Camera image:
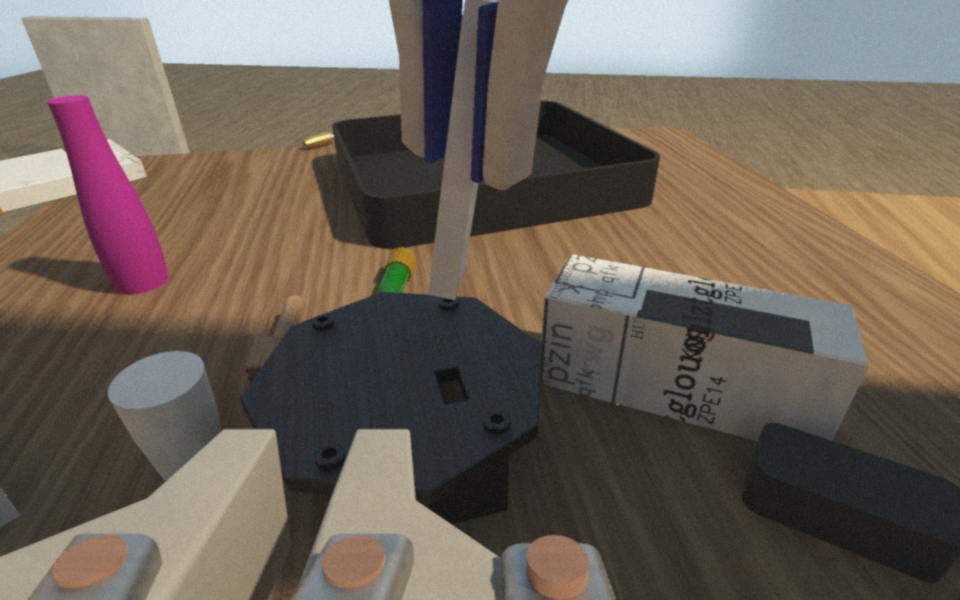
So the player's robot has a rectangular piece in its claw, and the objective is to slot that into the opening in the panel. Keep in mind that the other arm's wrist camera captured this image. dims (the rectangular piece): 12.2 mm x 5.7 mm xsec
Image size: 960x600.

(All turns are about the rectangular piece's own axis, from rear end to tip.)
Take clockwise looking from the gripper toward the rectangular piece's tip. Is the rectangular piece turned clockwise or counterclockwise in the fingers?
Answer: counterclockwise

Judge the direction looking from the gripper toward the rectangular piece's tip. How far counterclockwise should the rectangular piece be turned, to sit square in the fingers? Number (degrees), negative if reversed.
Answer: -30

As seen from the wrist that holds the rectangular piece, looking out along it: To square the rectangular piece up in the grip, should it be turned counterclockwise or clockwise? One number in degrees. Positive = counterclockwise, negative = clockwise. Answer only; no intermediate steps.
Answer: -30
